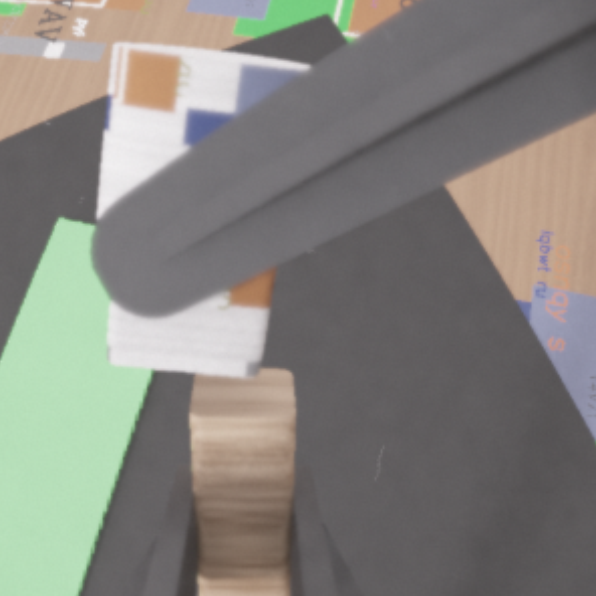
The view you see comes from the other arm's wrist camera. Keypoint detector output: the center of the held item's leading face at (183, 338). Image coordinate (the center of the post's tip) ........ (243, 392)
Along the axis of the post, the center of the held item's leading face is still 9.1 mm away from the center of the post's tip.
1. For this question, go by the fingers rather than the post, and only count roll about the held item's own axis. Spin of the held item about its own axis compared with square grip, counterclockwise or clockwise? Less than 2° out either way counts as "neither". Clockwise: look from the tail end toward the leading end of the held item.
counterclockwise

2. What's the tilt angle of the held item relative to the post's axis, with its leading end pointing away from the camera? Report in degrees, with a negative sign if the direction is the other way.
+1.1

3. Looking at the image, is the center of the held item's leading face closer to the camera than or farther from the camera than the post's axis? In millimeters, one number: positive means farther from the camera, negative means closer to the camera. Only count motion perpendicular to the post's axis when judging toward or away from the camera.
-1

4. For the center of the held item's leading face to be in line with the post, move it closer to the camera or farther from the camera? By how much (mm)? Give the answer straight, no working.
1 mm farther

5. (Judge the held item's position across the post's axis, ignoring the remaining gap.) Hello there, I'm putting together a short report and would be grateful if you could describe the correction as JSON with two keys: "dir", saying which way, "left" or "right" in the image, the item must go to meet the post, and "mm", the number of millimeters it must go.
{"dir": "right", "mm": 8}

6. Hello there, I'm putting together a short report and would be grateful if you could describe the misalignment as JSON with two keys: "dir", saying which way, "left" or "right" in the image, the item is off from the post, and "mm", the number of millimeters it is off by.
{"dir": "left", "mm": 8}

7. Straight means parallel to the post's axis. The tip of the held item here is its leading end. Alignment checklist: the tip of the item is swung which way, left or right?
left

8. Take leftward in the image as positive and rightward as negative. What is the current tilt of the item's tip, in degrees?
8.2°

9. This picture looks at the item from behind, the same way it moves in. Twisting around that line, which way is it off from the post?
Counterclockwise.

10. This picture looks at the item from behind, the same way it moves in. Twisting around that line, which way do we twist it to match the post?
Clockwise.

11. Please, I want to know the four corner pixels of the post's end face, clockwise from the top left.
(195, 368), (292, 368), (296, 418), (188, 417)

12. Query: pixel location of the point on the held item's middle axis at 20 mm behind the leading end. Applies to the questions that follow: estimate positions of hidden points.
(201, 194)

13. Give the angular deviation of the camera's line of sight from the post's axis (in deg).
61.1

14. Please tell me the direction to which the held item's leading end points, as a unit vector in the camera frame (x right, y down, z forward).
[-0.14, 0.89, 0.43]

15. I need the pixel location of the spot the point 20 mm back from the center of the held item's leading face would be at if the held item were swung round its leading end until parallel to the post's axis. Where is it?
(178, 193)
